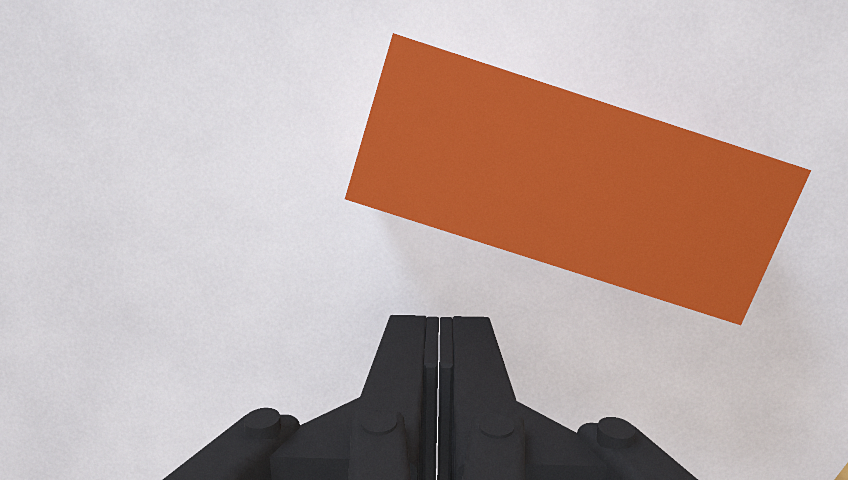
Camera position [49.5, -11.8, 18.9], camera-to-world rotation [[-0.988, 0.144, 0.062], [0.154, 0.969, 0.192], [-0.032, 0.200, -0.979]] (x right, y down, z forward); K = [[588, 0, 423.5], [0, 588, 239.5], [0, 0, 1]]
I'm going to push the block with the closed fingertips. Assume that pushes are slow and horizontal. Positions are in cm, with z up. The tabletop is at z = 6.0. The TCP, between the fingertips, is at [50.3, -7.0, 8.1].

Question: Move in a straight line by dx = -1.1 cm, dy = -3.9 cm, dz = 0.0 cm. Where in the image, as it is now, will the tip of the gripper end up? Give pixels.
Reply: [465, 165]

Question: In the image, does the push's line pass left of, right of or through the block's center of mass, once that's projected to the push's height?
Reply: Left of it

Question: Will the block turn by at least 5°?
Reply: Yes
